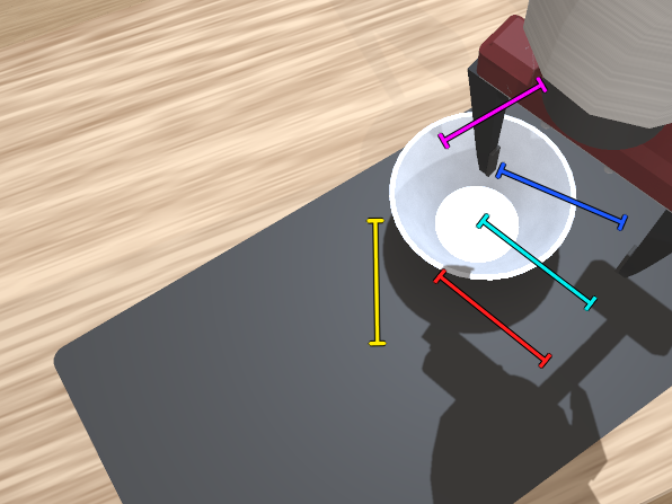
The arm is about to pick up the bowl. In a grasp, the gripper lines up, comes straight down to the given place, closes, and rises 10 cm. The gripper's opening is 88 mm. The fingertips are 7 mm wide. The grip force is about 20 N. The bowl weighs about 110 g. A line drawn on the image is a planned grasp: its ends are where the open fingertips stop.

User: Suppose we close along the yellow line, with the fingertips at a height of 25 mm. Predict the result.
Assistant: The fingers miss it, and close on air.
